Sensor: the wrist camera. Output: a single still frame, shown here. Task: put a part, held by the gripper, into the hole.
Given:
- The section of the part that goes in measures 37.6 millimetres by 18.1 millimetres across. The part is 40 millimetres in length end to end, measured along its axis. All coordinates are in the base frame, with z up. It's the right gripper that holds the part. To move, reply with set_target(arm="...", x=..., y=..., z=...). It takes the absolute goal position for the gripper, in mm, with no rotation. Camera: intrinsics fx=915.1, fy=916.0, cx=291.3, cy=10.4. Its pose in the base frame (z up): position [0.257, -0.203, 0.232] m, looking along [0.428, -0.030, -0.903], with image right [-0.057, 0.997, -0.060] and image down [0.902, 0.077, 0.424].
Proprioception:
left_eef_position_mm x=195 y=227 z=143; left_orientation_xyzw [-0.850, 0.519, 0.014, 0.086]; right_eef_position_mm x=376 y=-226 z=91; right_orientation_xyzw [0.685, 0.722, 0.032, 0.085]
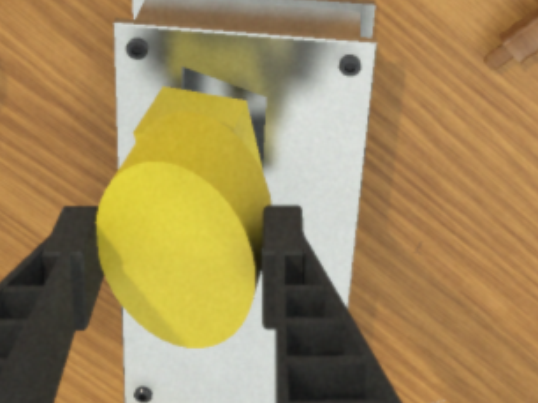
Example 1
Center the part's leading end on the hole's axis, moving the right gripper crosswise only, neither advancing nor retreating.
set_target(arm="right", x=376, y=-226, z=91)
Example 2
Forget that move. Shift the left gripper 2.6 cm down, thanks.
set_target(arm="left", x=195, y=227, z=117)
